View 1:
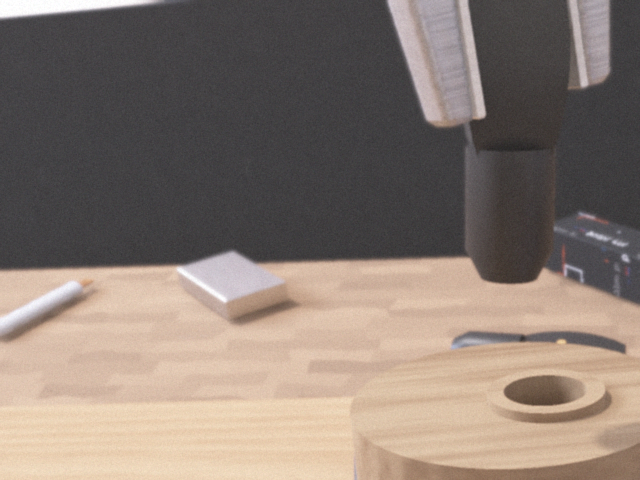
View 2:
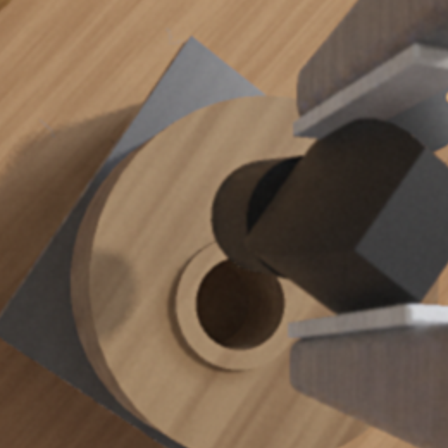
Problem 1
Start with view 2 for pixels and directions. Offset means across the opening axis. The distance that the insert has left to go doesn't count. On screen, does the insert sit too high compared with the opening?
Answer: Yes
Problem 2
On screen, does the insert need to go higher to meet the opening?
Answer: No
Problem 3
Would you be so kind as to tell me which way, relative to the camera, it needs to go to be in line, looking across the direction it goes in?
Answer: Away from the camera
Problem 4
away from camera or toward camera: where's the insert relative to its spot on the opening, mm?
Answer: toward camera, 5.6 mm
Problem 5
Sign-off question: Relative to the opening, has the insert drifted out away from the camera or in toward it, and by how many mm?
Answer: In toward the camera, 5.6 mm
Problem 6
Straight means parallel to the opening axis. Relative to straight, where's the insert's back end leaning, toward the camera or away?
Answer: It's leaning toward the camera.
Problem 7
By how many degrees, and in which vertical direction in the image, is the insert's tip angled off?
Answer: 5° up
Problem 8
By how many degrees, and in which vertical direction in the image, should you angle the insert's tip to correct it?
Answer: 5° down
